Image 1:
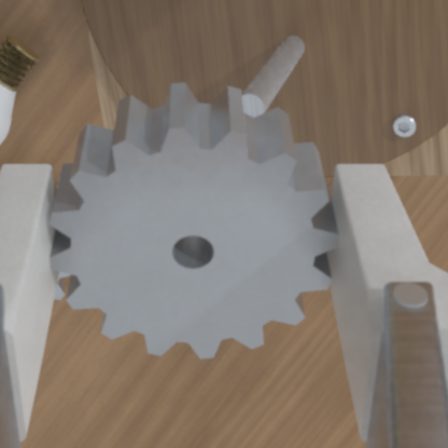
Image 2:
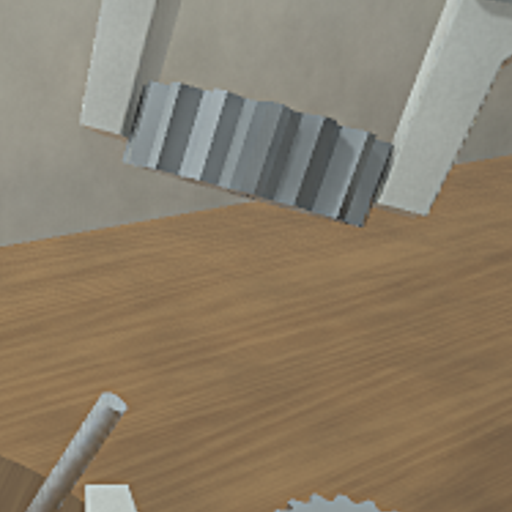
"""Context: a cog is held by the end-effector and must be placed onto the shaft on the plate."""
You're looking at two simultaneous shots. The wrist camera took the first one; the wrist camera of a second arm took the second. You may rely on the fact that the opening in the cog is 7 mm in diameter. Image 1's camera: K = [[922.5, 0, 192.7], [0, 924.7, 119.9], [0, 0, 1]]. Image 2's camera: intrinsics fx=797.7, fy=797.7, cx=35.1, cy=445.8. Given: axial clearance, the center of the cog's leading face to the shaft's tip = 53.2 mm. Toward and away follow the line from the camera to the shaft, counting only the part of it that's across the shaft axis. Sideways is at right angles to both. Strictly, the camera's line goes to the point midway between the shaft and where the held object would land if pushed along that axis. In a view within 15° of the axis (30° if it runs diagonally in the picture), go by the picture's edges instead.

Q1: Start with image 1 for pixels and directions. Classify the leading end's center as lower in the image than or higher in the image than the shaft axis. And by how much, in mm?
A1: 0 mm
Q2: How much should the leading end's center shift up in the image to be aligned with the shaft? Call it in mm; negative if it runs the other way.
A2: 0
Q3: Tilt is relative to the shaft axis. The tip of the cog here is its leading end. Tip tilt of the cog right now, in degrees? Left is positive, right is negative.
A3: +16°
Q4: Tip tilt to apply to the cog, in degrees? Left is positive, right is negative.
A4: -16°
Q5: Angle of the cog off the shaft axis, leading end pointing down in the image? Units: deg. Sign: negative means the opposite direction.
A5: -10
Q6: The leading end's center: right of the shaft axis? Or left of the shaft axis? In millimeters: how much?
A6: Right, 2 mm
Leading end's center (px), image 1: [193, 201]
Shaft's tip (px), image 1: [250, 107]
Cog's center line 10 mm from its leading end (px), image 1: [193, 235]
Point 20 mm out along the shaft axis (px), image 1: [228, 138]
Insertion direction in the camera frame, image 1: [0.28, -0.33, 0.90]
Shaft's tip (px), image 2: [114, 401]
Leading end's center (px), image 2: [240, 194]
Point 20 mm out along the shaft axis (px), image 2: [159, 333]
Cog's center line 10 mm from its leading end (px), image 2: [258, 141]
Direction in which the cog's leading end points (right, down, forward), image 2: [-0.25, 0.91, 0.33]
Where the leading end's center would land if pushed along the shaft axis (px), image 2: [107, 398]
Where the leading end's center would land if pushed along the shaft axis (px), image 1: [257, 107]
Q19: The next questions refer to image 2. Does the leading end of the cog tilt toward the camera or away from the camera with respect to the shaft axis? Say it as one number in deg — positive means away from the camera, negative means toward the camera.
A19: -11
